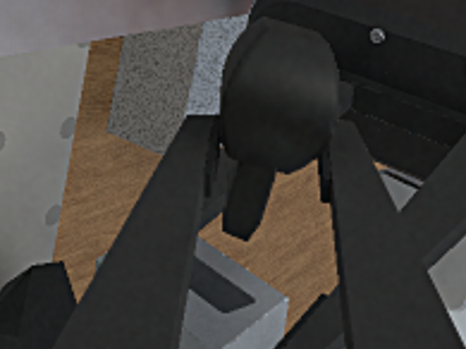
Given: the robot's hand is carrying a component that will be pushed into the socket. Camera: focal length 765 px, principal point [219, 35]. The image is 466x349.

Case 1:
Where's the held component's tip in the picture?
[234, 223]
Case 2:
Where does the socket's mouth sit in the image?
[204, 281]
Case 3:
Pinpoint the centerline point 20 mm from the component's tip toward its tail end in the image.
[261, 134]
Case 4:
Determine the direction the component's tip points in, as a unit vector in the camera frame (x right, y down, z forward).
[-0.28, 0.95, 0.14]
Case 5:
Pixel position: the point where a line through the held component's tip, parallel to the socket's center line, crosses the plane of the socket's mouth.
[230, 265]
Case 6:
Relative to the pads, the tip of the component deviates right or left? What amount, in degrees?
15° left
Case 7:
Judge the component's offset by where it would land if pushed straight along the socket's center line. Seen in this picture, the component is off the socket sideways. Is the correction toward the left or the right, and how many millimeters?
Toward the left, 5 mm
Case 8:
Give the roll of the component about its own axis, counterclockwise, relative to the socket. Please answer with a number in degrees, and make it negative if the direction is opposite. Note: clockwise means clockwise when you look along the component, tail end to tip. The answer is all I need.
-50
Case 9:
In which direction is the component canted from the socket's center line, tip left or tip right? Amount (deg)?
11° left
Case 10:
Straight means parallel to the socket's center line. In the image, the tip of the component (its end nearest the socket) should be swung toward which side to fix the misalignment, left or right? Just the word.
right
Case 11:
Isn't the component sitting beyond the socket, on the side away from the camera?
Yes
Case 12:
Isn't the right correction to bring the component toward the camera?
Yes
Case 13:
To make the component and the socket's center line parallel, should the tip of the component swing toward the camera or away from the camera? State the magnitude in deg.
16° away
